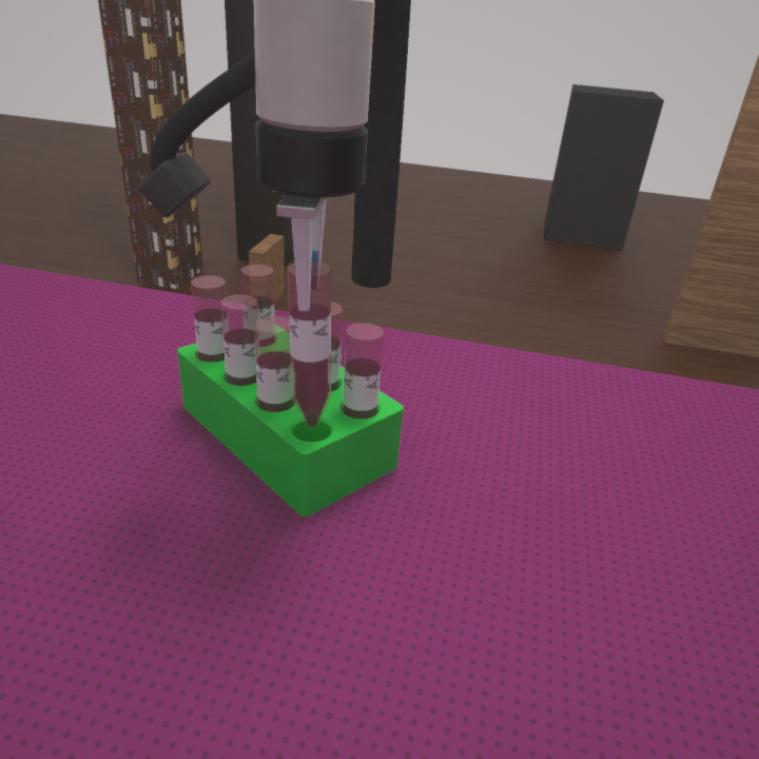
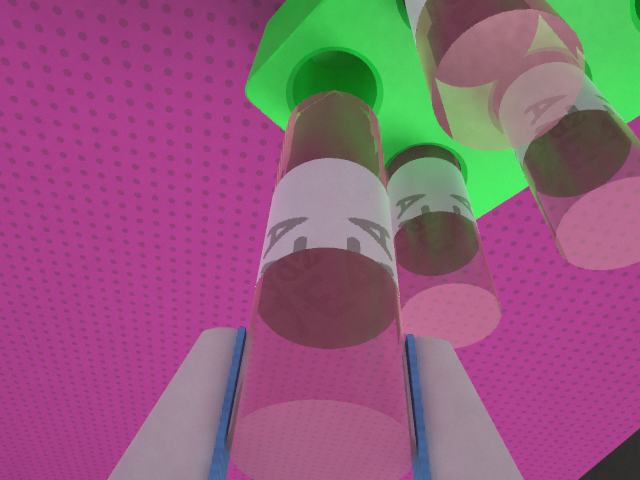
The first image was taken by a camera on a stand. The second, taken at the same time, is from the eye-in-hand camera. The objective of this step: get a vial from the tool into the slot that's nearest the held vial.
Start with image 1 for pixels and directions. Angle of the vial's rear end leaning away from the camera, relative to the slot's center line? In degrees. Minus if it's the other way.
0
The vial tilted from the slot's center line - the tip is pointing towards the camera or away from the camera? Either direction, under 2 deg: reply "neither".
neither
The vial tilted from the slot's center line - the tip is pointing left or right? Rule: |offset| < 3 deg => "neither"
neither
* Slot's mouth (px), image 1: (312, 428)
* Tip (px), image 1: (312, 424)
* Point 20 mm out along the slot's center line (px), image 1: (312, 406)
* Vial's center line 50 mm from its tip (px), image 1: (311, 365)
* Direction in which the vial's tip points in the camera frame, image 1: [-0.04, 0.86, 0.51]
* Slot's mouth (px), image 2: (334, 95)
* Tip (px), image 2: (334, 100)
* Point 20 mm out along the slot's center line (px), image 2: (333, 125)
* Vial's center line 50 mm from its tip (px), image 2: (331, 185)
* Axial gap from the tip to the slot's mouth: 4 mm
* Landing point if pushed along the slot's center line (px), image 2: (334, 95)
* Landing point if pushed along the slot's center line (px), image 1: (312, 428)
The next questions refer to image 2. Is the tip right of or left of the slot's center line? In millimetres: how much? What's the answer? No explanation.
0 mm
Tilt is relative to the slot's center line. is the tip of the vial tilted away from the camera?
yes
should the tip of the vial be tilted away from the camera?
no
